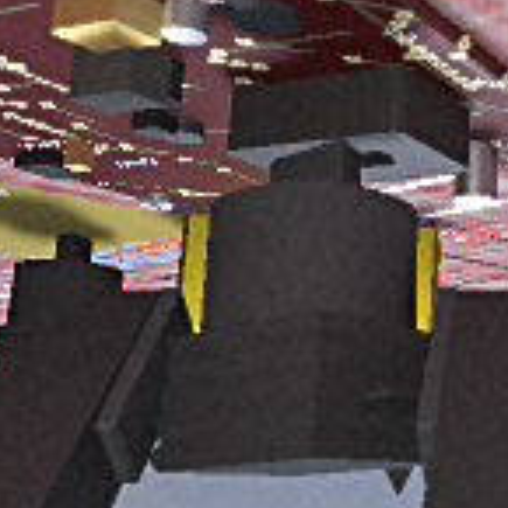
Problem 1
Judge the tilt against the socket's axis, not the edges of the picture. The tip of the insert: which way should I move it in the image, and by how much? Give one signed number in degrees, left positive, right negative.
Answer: -2°

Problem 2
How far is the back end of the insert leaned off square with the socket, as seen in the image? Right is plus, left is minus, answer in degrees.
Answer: 2°

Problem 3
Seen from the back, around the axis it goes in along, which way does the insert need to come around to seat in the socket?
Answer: Clockwise

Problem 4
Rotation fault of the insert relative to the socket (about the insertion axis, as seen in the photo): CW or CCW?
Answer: CCW

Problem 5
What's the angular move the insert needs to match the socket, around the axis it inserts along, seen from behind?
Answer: 10 degrees clockwise

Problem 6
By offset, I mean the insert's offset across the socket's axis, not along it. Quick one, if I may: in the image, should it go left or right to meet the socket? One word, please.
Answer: right

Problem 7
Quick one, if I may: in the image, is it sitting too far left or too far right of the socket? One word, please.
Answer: left

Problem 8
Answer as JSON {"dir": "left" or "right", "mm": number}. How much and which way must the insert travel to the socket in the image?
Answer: {"dir": "right", "mm": 3.7}

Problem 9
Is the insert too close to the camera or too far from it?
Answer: Too close

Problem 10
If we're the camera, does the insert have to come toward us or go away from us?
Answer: away from us

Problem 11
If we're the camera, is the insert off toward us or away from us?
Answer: toward us

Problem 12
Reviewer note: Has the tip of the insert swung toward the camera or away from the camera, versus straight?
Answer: The tip has swung 5° away from the camera.

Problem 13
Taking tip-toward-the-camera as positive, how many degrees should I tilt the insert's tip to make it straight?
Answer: 5 degrees
